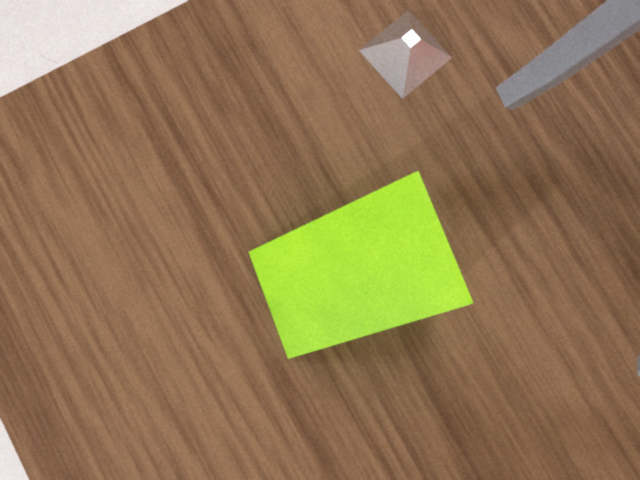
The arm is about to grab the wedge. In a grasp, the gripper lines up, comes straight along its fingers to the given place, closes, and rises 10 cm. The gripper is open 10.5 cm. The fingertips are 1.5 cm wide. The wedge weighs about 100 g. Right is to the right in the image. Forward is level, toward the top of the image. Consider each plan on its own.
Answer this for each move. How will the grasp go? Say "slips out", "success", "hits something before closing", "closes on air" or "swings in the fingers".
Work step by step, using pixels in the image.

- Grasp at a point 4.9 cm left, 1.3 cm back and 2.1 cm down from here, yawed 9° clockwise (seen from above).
Open fingertips: (396, 152) and (463, 393)
Their height above the table: 3.1 cm
Way in: clear.
The fingers overlap it by 1.7 cm from their tips.
Width at the pads: 5.4 cm
Once gripped, the pads press on it head-on.
Weight: about 100 g
Center of mass: (369, 265)
The pads can hold that.
Answer: success

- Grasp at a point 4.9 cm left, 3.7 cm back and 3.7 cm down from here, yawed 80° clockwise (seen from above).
Open fingertips: (324, 389) and (513, 257)
Their height above the table: 1.6 cm
Way in: clear.
The fingers overlap it by 0.4 cm from their tips.
They meet a corner or a slope.
That's too steep for friction to hold.
Answer: slips out

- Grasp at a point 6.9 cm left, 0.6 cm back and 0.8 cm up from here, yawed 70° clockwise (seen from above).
Open fingertips: (285, 351) and (494, 148)
Their height above the table: 6.0 cm
Way in: clear.
Between the pads: nothing. They close 0.8 cm to the side of it.
Answer: closes on air
